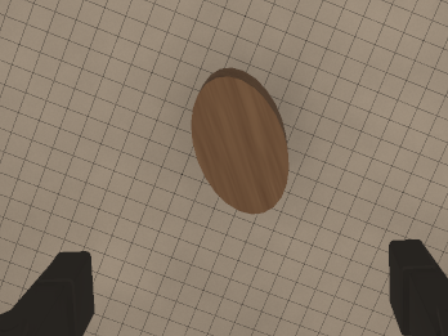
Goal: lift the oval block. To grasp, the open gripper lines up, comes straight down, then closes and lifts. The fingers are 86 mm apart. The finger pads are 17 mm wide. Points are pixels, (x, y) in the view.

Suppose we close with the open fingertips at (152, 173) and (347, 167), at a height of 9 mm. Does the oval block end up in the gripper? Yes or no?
Yes
